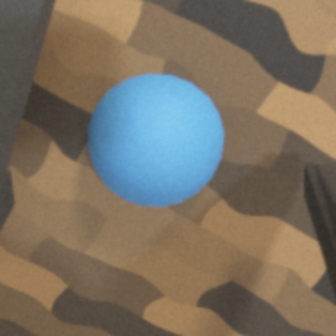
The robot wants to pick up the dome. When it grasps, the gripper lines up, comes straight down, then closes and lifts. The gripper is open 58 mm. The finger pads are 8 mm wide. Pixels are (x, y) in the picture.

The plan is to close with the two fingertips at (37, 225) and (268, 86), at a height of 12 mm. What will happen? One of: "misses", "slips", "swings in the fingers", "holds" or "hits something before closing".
slips
